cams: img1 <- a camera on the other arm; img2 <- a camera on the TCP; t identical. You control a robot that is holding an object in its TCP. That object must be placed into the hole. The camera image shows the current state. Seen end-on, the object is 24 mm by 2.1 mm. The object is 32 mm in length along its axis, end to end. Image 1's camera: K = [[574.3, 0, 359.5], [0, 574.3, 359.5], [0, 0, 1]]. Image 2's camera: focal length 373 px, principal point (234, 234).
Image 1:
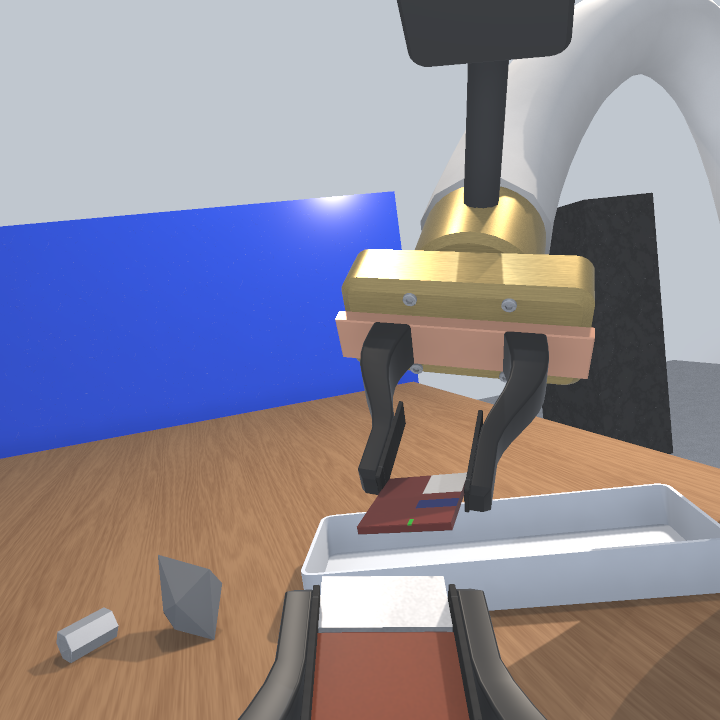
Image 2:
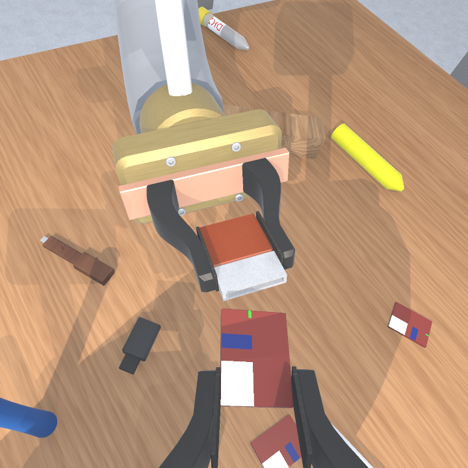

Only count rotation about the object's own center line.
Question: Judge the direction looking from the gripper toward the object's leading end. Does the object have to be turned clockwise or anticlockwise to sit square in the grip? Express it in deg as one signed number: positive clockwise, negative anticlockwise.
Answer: -14

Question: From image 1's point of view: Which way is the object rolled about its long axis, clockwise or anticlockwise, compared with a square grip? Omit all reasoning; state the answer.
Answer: anticlockwise

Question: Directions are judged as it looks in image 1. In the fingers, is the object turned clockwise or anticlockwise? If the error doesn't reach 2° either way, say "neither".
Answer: anticlockwise

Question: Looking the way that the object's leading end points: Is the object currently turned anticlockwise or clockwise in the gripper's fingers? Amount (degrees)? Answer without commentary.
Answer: clockwise, 14°
